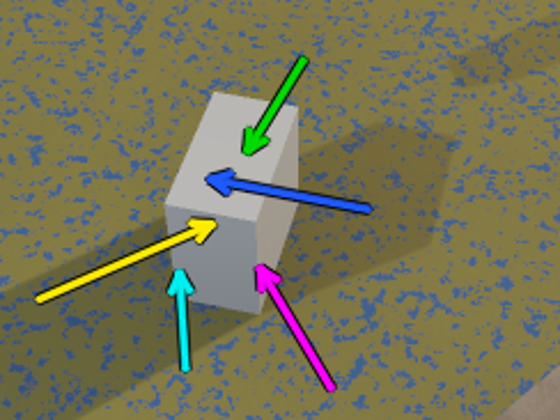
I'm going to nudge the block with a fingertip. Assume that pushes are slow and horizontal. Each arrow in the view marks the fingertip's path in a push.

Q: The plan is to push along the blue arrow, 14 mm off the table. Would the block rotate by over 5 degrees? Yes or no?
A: Yes
